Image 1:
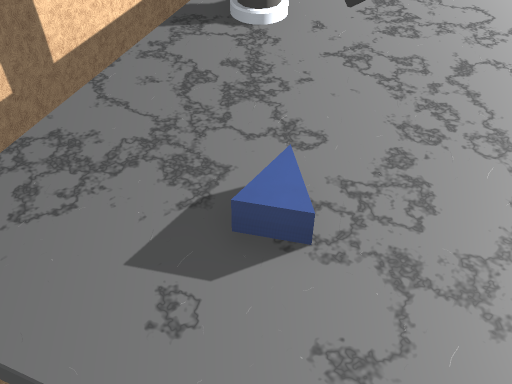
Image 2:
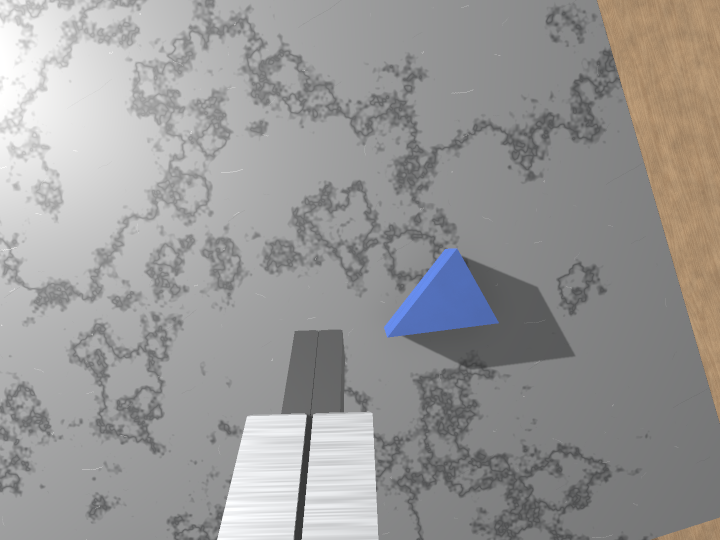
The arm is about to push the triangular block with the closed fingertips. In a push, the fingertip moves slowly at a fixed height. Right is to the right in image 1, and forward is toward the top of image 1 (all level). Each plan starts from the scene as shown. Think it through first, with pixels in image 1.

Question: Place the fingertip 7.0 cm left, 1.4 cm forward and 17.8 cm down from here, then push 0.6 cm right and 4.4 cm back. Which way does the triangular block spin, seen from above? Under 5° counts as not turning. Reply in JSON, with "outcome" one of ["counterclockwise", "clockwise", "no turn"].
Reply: Center of mass: (278, 200)
Path: (272, 155) to (279, 183)
Looking along the push, its line passes 0.8 cm left of the center of mass.
Pushing on the left turns it clockwise.
Answer: {"outcome": "clockwise"}

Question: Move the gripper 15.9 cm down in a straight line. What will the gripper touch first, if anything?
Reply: Path of the gripper's tip: (364, 0) to (341, 150)
Height above the table: 18.7 cm to 2.8 cm
Nothing is in the way.
Answer: Nothing
